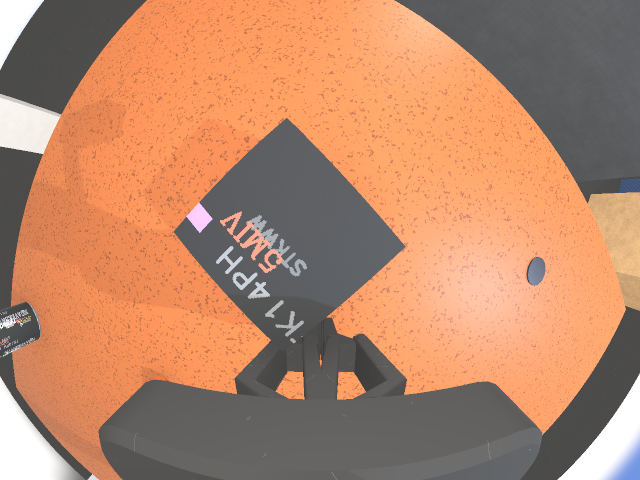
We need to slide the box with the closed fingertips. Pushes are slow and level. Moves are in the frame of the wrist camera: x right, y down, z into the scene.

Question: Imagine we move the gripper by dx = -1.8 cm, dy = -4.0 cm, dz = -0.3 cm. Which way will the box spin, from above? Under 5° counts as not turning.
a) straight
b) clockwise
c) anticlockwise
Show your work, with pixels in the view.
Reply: The push goes from (321, 330) to (293, 271).
In the view, it goes mostly up.
The center of mass is at (292, 233). Projected to the push's height, it's at (297, 230).
The push's line passes left of the center of mass.
Pushing up, left of the center of mass, turns it clockwise.
Answer: b

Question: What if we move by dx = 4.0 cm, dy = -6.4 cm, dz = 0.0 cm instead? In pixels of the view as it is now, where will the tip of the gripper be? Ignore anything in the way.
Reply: (381, 234)
